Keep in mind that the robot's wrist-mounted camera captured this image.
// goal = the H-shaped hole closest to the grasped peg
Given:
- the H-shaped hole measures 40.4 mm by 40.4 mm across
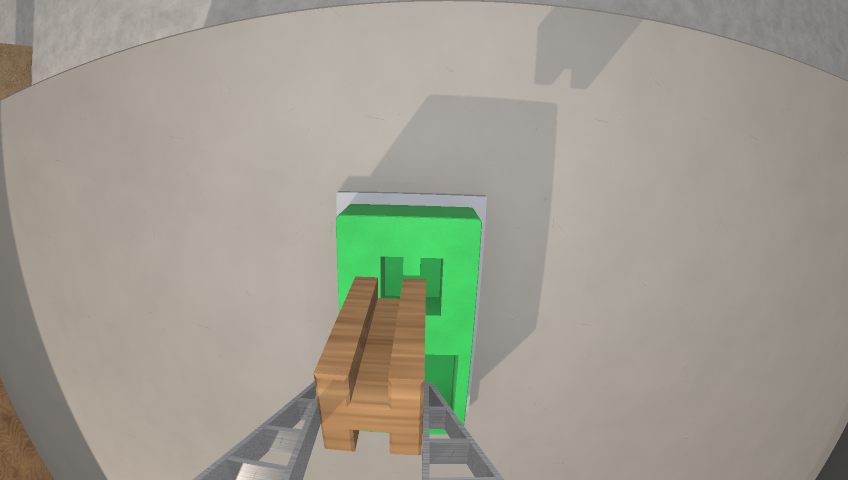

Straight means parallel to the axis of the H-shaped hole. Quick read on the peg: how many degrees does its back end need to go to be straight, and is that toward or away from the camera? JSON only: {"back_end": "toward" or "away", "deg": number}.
{"back_end": "toward", "deg": 2}
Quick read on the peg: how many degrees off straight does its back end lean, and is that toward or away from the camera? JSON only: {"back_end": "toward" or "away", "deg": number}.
{"back_end": "away", "deg": 2}
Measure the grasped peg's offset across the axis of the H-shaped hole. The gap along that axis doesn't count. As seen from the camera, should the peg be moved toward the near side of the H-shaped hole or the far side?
far
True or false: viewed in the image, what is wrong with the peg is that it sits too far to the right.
False
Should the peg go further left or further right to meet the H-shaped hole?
right
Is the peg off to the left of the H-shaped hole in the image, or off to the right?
It's off to the left.
